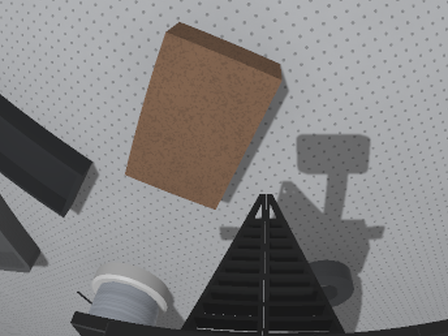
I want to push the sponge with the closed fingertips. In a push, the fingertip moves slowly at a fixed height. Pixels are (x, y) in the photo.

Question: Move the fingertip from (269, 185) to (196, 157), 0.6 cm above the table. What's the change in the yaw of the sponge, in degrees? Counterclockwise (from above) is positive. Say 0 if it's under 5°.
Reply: -25
